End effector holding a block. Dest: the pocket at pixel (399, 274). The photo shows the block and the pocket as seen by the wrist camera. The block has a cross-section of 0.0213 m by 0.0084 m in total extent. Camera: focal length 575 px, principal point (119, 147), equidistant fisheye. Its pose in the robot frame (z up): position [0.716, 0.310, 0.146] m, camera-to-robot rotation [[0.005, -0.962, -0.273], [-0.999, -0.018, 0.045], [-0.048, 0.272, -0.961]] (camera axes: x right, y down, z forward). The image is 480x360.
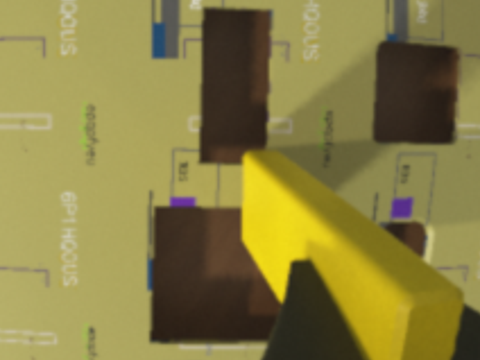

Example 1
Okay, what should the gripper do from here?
Swing the block's rear end 3° left, pivoting on its tip. Roll it 2° clockwise, as seen from its rear end. Move the block 37.5 mm right and 20.4 mm down in the image. Then slide it straight in.
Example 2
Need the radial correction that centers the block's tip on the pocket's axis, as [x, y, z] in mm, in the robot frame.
[-19.9, -37.7, 2.2]
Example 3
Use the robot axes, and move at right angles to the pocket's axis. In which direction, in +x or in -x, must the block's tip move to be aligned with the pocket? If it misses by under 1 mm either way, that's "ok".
-x
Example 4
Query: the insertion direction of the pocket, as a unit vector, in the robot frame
[-0.11, 0.00, -0.99]
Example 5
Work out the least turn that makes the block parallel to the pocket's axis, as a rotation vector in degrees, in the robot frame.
[-3, 1, 0]
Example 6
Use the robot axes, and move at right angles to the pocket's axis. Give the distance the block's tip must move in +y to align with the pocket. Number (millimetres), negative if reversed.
-37.7
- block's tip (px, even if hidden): (260, 196)
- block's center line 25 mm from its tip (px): (293, 233)
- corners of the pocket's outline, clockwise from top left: (381, 223), (431, 222), (414, 321), (366, 324)
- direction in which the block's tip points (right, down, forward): [-0.01, -0.19, 0.98]
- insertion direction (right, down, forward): [0.05, -0.17, 0.98]
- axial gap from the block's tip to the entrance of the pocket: 0.6 mm
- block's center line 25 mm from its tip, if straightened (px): (286, 230)
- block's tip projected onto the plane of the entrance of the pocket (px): (259, 195)
